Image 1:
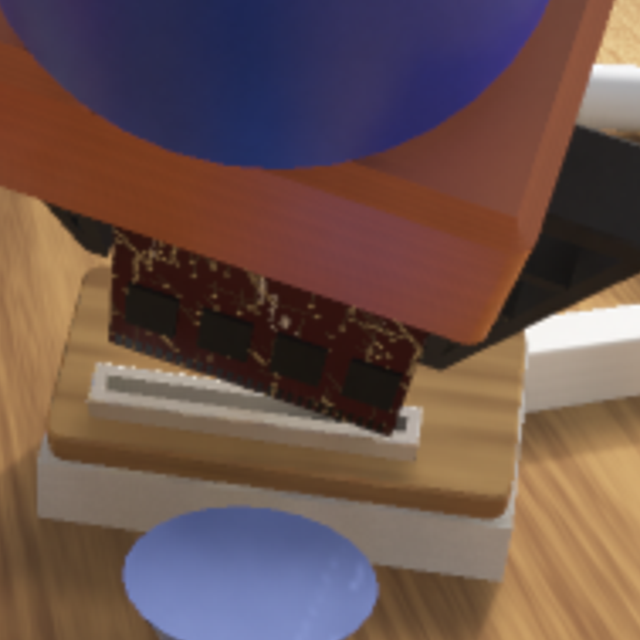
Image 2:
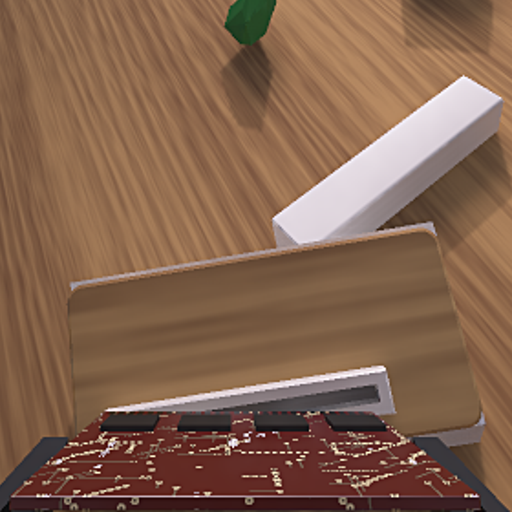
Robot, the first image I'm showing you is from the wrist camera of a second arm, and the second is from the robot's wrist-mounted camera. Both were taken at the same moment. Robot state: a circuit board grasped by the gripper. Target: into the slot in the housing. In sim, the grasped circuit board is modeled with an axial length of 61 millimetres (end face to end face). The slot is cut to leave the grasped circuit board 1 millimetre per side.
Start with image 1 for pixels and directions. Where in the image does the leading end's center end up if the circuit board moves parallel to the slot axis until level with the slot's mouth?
x=251, y=399
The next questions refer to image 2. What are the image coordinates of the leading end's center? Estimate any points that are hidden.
x=237, y=415
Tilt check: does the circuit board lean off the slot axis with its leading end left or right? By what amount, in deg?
Left, 6.1 deg
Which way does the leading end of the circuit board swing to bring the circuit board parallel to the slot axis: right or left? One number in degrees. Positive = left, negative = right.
-6.1
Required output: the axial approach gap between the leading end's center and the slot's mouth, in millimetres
4.3 mm
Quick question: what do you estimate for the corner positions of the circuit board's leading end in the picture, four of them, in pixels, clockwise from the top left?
x=108, y=411, x=367, y=411, x=368, y=419, x=107, y=419
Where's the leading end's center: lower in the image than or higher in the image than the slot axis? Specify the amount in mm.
Higher, 0.5 mm
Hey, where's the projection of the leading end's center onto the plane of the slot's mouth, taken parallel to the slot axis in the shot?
x=239, y=411
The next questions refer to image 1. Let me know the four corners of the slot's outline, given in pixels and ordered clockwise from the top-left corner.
x=107, y=374, x=407, y=416, x=405, y=432, x=103, y=390
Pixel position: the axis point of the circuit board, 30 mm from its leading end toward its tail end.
x=269, y=295
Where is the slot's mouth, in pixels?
x=255, y=403
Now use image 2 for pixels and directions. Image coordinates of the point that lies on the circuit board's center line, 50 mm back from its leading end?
x=243, y=478
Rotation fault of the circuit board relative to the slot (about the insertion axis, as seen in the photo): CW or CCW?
CW
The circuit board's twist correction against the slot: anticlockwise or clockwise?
The twist correction is anticlockwise.
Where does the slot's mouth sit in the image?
x=244, y=414
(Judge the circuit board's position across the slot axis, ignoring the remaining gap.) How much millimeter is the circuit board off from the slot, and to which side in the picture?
1.1 mm to the left
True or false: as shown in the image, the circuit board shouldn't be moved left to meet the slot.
True
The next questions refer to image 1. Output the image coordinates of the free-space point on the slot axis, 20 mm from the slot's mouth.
x=256, y=343
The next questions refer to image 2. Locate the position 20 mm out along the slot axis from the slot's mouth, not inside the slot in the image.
x=236, y=434
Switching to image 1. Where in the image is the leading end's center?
x=251, y=387
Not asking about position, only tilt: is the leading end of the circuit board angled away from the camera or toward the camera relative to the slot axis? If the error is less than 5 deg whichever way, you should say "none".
none
